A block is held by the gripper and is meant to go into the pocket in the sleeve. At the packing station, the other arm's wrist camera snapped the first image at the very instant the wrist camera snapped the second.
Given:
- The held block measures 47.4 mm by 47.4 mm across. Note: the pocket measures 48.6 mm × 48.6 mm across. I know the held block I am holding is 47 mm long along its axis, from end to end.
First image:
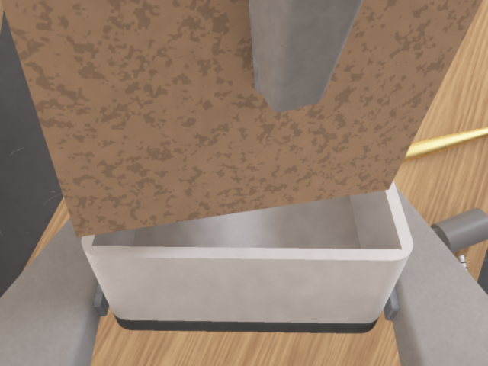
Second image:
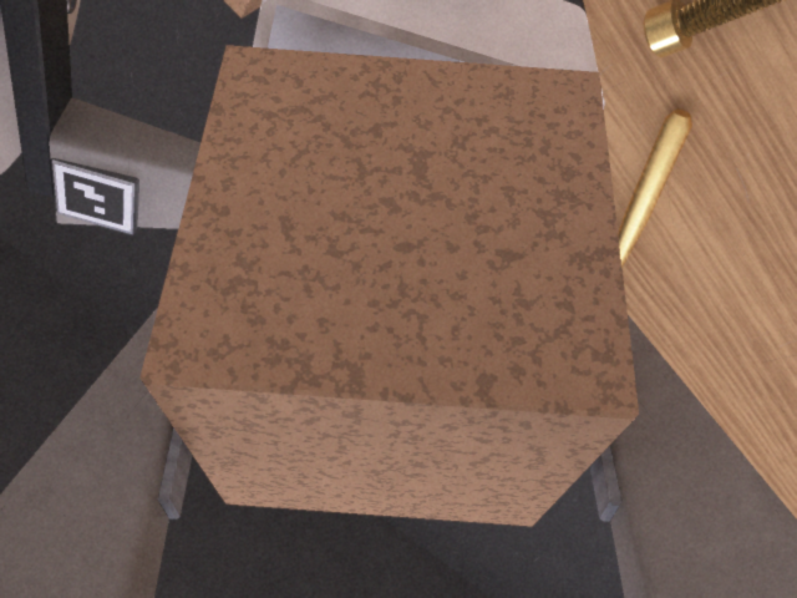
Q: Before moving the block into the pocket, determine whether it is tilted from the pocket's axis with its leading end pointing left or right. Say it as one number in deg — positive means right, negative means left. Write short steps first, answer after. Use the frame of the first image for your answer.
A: Leading end at [211, 114]
10 mm back along its center line: [213, 66]
If it were straight, that would be at [208, 65]
The difference has a component of 5.4 px right
At about 6.03 px/mm, that's 5.4 / 6.03 = 0.9 mm
Its back end leans asin(0.9 / 10) = 5° that way, so its leading end points left
Answer: -5
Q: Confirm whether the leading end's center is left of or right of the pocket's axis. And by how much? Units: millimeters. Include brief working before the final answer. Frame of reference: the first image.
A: Leading end at [211, 114], pocket at [246, 144]
Gap along the axis ≈ 7.3 mm
Pushed straight in, it lands at [213, 144]
Its miss has a component of 33.3 px left
Scale that way ≈ 5.13 px/mm
Offset = 33.3 / 5.13 = 6.5 mm
Answer: left, 6.5 mm
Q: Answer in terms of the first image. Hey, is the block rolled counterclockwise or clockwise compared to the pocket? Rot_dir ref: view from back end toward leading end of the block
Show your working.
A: Across its leading end, its midline runs from [75, 127] to [330, 102]
Matched to the pocket, that would run from [80, 104] to [339, 124]
So it's rolled about 16° counterclockwise
Answer: counterclockwise
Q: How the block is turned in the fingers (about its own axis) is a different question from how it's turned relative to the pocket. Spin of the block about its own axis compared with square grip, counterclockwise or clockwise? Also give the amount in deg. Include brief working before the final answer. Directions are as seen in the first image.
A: Across its leading end, its midline runs from [75, 127] to [330, 102]
Square in the fingers, that would run from [75, 130] to [328, 100]
So it's rolled about 2° clockwise
Answer: clockwise, 2°
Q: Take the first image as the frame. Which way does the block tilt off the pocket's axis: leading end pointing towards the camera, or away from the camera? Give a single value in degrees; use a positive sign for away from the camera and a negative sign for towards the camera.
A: 0
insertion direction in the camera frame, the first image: [0.01, 0.69, 0.73]
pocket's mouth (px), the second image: [392, 171]
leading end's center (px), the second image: [403, 176]
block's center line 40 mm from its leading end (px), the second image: [386, 420]
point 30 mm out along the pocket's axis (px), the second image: [385, 320]
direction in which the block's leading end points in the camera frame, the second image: [0.06, -0.87, 0.50]
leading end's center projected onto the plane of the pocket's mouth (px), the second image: [404, 144]
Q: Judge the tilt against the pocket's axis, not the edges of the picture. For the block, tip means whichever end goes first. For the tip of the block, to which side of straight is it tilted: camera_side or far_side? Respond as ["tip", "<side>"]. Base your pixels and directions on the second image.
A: ["tip", "camera_side"]
